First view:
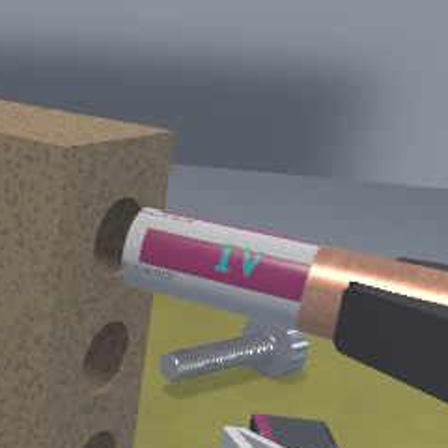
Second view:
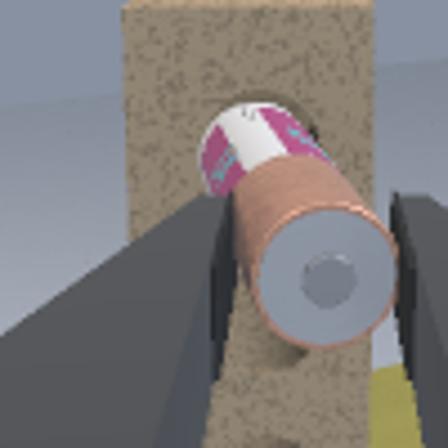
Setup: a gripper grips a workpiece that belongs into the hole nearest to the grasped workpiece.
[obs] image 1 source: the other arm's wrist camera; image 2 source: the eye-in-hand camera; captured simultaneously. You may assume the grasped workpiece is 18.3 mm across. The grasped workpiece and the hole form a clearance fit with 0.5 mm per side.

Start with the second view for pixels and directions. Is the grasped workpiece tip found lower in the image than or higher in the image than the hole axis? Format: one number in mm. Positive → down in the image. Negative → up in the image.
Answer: +0.4
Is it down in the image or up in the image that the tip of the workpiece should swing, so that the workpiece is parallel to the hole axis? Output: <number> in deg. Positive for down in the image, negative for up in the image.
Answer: +1
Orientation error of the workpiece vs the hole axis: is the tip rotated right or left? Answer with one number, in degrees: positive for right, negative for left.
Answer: -10
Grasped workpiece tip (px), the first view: (138, 246)
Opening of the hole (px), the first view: (119, 237)
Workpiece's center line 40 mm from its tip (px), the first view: (318, 290)
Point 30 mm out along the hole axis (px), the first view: (236, 272)
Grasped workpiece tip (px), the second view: (254, 156)
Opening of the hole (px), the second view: (261, 146)
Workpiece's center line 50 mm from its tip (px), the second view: (306, 242)
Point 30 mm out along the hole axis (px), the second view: (254, 189)
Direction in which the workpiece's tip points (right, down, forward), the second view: [-0.17, -0.28, 0.95]
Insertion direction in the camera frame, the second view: [0.00, -0.27, 0.96]
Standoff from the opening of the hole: 5.9 mm
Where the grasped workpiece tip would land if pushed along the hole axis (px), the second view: (255, 149)
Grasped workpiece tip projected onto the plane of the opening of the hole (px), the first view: (116, 240)
